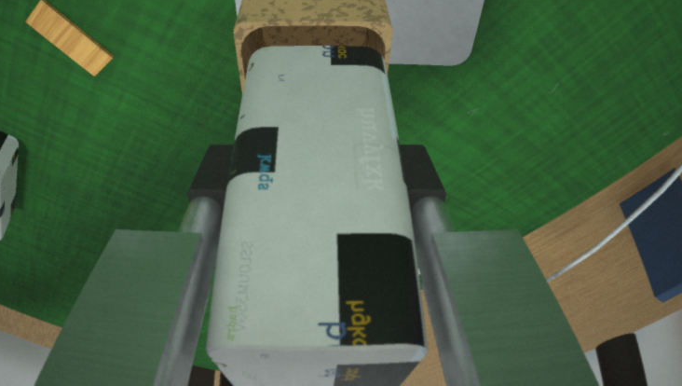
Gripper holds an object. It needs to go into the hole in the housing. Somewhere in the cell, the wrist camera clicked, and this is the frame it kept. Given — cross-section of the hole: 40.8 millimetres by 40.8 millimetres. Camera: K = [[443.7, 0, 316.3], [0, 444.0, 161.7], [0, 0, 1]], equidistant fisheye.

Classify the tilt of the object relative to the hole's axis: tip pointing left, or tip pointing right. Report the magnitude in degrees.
0°
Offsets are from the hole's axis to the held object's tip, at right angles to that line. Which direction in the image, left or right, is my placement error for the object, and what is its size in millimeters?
Right, 1.0 mm
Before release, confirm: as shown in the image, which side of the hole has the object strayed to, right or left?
Right
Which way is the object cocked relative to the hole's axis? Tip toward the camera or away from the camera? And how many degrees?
0°
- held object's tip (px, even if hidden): (316, 97)
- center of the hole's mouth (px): (313, 83)
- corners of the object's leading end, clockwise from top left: (248, 47), (384, 47), (372, 140), (260, 140)
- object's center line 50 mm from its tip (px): (316, 252)
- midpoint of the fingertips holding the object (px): (316, 170)
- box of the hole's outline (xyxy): [237, 26, 388, 131]
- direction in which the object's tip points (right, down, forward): [0.00, -0.76, 0.65]
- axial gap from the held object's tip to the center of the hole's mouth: 6.4 mm
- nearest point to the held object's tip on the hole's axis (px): (313, 97)
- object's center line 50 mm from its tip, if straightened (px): (316, 252)
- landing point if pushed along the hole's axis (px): (316, 83)
